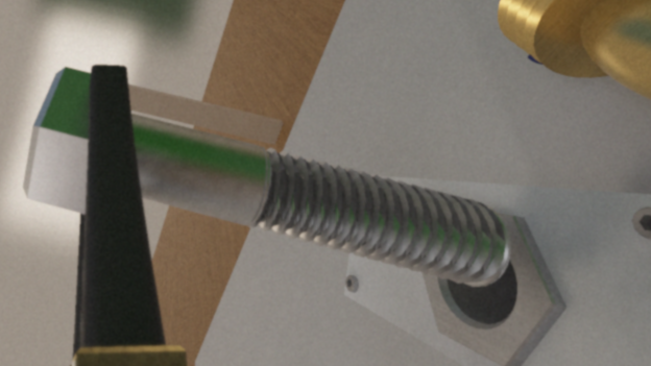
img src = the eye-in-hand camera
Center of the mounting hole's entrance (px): [472, 277]
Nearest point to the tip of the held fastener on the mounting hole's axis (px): [436, 268]
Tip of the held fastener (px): [474, 242]
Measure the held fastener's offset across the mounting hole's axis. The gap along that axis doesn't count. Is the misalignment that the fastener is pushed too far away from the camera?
No
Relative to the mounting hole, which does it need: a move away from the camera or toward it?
away
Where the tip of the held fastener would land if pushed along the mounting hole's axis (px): [514, 252]
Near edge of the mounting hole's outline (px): [511, 288]
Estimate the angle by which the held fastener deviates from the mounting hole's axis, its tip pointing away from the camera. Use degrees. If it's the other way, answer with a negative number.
0
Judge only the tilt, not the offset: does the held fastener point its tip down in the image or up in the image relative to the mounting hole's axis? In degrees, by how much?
Down, 1°
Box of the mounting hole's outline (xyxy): [441, 235, 511, 322]
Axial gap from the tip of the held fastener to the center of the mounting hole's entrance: 9.3 mm
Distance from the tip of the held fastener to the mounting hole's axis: 13.6 mm
